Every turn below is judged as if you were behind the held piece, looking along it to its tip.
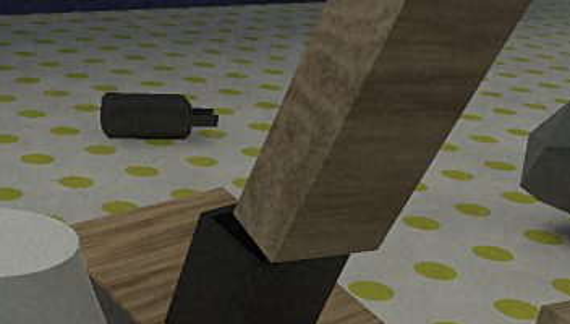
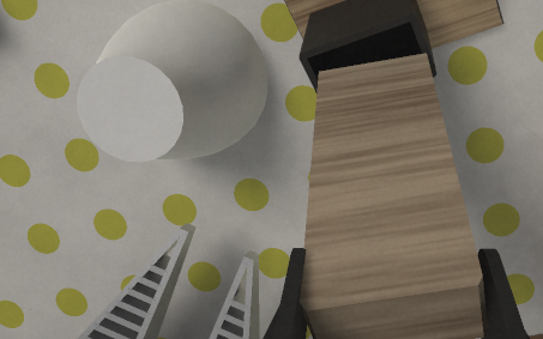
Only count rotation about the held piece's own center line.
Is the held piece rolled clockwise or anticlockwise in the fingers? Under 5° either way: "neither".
Anticlockwise

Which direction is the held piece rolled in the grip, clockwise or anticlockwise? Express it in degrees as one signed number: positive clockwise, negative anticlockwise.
-11
